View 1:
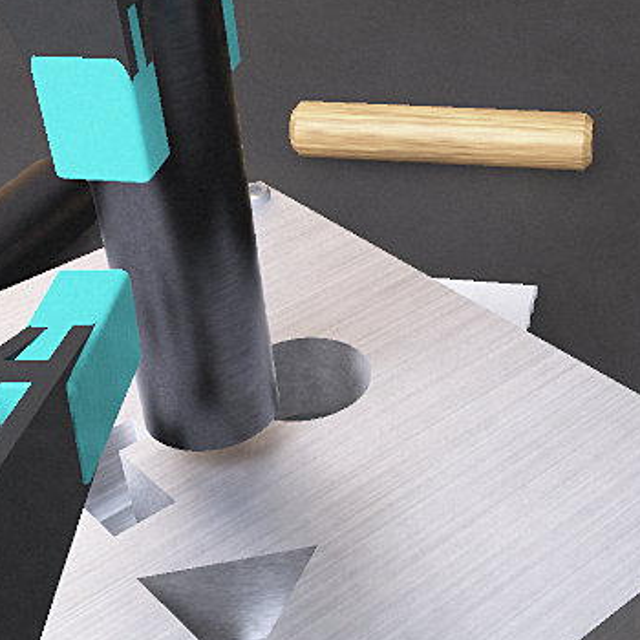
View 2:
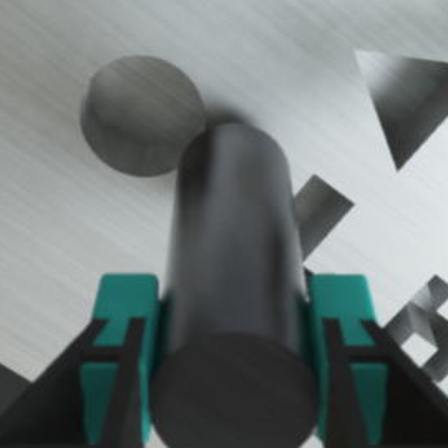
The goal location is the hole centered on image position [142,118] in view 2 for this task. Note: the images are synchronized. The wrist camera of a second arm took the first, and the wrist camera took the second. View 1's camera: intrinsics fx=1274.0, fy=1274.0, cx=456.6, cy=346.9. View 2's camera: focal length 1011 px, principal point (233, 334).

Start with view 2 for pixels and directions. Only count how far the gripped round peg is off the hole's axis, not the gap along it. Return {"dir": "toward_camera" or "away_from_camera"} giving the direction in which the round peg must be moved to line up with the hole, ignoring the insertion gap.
{"dir": "toward_camera"}
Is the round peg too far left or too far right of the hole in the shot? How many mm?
Right, 18 mm
